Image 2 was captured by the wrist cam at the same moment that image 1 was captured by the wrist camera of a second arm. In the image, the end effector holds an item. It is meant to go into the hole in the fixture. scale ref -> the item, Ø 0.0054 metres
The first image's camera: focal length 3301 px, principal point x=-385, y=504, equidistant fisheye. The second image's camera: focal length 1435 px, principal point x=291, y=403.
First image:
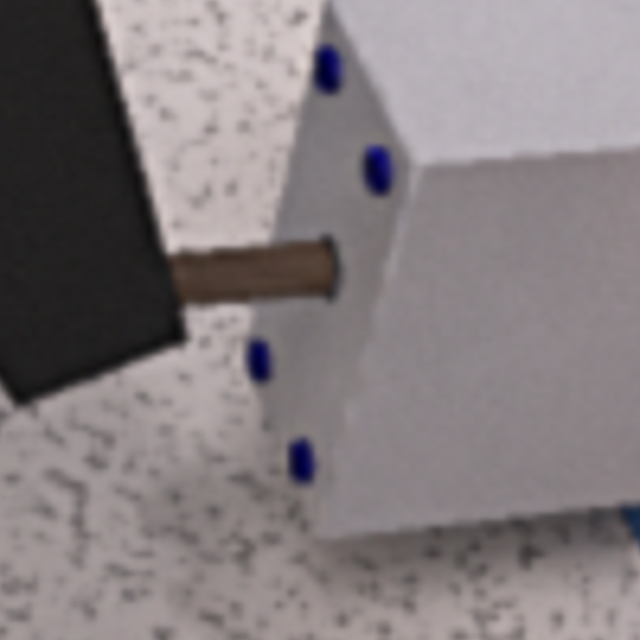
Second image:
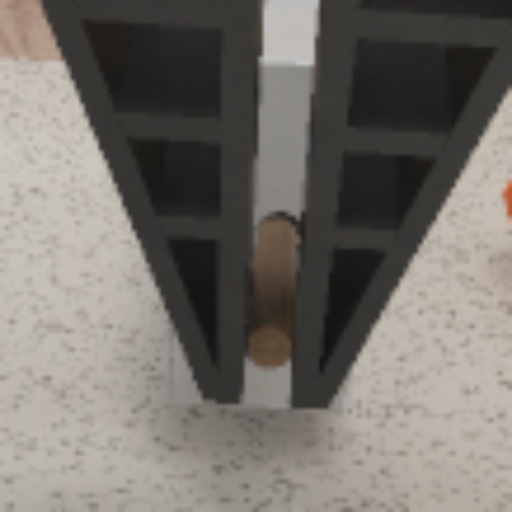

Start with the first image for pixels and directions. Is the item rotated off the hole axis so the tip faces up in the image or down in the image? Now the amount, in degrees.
0°
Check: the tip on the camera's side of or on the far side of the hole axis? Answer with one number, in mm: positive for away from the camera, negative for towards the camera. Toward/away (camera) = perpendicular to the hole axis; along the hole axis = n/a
0.5
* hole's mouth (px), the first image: x=328, y=268
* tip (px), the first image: x=325, y=267
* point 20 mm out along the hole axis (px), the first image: x=127, y=287
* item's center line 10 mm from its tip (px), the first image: x=225, y=276
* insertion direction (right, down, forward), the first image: [0.98, -0.10, 0.14]
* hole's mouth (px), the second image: x=280, y=235
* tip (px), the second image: x=276, y=237
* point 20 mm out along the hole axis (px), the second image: x=276, y=298
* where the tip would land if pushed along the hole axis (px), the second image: x=276, y=236
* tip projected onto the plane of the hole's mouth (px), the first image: x=326, y=267
